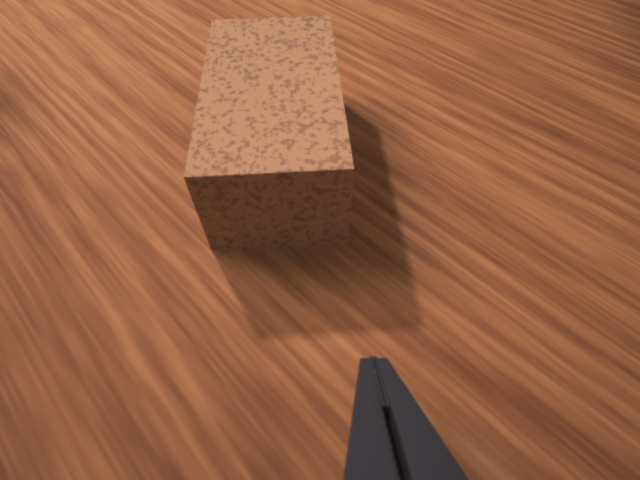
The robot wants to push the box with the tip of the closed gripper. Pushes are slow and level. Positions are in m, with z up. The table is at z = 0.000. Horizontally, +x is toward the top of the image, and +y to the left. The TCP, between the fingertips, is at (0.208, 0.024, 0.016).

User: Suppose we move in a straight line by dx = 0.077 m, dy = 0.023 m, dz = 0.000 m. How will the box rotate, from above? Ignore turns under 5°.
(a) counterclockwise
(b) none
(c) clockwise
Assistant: b

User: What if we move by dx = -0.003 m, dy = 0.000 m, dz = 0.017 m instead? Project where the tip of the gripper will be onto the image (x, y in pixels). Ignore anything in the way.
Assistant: (380, 369)

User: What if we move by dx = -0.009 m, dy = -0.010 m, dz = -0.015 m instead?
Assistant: (407, 432)

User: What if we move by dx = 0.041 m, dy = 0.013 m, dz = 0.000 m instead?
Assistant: (321, 245)

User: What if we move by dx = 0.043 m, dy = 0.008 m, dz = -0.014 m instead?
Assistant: (335, 263)

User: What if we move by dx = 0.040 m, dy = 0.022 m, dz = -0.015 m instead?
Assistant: (293, 273)
